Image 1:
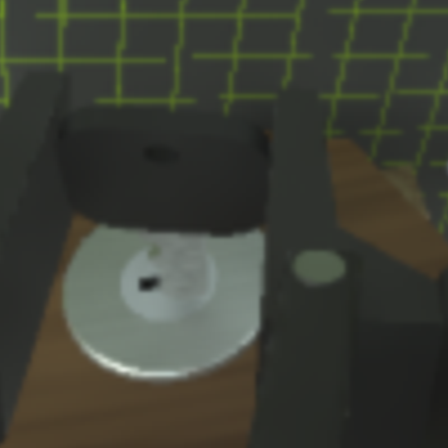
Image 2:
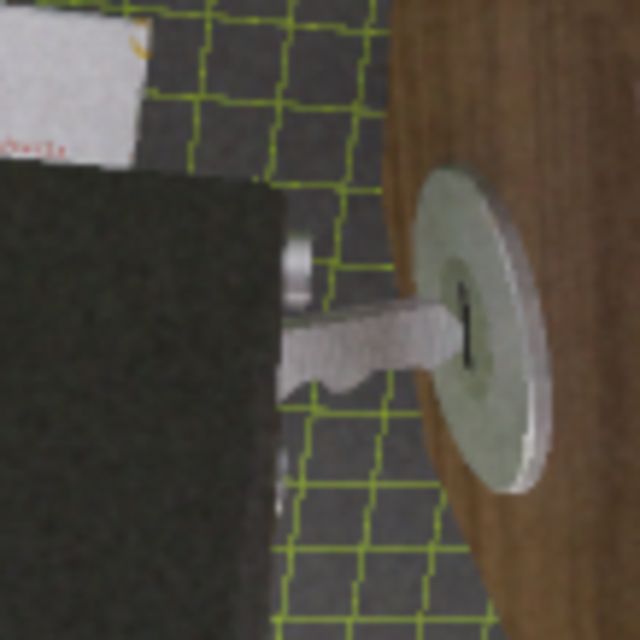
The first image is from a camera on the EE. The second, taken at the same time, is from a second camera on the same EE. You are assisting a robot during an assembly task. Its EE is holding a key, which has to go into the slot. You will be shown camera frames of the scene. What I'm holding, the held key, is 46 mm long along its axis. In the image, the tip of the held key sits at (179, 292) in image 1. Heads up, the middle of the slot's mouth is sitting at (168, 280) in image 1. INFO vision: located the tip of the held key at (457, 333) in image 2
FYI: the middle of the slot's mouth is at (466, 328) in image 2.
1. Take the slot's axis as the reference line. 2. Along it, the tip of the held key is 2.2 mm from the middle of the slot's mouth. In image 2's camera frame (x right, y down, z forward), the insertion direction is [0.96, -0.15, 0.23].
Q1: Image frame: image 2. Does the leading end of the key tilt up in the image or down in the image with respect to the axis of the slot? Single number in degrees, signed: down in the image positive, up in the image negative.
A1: 0
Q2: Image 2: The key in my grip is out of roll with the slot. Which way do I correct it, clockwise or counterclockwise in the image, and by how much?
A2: Counterclockwise, by 13°.
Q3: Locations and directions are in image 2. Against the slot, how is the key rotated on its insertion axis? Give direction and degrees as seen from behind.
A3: Clockwise 13°
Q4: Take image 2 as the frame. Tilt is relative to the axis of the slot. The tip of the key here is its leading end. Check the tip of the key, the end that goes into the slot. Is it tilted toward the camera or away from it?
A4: Away from it
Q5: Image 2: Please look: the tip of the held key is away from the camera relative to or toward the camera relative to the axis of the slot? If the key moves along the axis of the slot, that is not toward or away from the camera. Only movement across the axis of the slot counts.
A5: toward
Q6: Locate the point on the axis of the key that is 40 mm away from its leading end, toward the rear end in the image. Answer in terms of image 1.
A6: (163, 148)
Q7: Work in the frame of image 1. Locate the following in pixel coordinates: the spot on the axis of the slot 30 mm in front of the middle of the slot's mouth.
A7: (128, 145)
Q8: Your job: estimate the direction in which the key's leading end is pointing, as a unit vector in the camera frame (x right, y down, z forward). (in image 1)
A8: [-0.05, 0.62, 0.79]
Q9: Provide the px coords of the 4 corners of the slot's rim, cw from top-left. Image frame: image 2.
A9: (459, 282), (467, 290), (472, 374), (464, 365)
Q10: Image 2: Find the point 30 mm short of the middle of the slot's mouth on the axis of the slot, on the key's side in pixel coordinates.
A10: (158, 385)
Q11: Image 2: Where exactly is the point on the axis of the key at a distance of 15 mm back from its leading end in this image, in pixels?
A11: (312, 358)
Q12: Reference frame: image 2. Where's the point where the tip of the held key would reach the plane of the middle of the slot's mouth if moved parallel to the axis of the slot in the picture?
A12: (480, 329)
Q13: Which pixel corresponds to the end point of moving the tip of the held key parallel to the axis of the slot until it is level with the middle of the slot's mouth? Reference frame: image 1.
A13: (181, 301)
